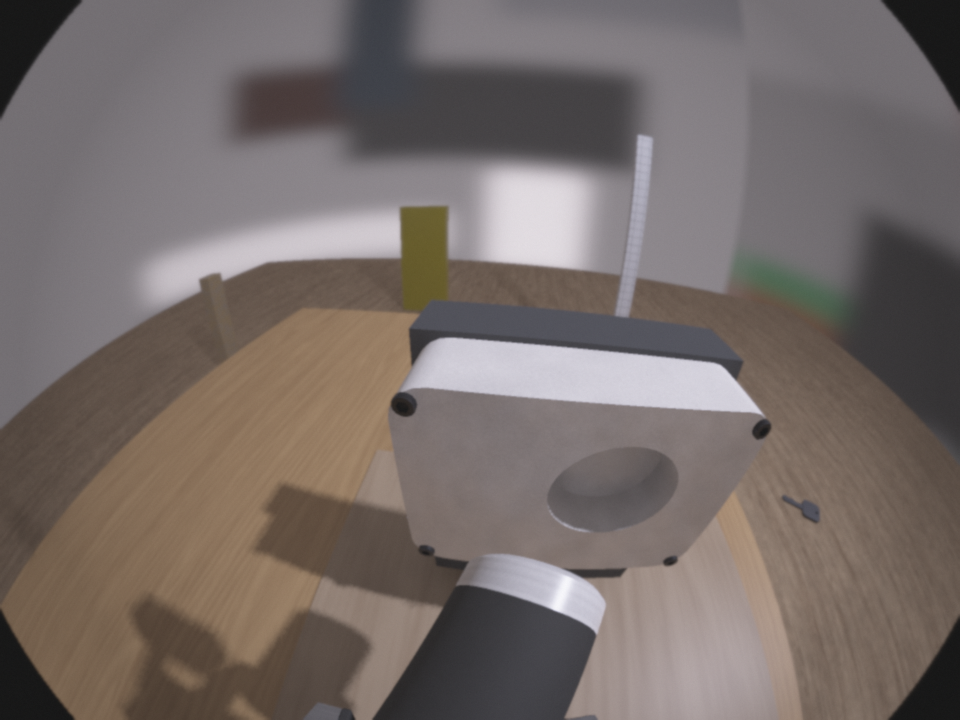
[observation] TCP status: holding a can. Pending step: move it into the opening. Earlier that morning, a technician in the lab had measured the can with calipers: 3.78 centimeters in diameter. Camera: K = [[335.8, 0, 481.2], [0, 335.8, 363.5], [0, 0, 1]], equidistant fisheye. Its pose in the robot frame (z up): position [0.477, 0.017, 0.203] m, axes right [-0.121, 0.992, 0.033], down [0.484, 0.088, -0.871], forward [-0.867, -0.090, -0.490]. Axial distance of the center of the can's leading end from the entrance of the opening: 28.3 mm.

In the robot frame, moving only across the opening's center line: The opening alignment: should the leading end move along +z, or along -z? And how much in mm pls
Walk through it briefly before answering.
Move right ≈ 23.9 mm, along [0.00, 0.96, 0.28]
Move farther from the camera ≈ 1.5 mm, along [0.00, 0.28, -0.96]
z: 23.9 × 0.28 + 1.5 × -0.96 = 5.3 mm
Final answer: +z, 5.3 mm

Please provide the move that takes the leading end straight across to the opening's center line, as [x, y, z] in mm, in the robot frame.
[0.0, 23.3, 5.3]

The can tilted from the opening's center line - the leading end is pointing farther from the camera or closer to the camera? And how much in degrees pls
closer, 2 degrees

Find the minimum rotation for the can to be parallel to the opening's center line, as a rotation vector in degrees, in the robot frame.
[0, -7, 18]

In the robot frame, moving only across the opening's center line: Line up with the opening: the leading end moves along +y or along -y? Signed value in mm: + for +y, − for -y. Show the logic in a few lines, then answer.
Move right ≈ 23.9 mm, along [0.00, 0.96, 0.28]
Move farther from the camera ≈ 1.5 mm, along [0.00, 0.28, -0.96]
y: 23.9 × 0.96 + 1.5 × 0.28 = 23.4 mm
Final answer: 23.4

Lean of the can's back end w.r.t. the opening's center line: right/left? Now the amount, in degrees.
left, 19 degrees

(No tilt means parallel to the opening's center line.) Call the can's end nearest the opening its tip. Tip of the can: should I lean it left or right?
Left.
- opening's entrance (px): [614, 496]
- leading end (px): [537, 584]
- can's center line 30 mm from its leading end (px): [489, 685]
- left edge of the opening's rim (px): [547, 505]
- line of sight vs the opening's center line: 53 degrees
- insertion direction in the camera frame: [0.12, -0.48, 0.87]
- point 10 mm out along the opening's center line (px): [619, 521]
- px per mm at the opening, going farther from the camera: 1.9
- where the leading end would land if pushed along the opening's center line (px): [538, 503]
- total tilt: 19 degrees
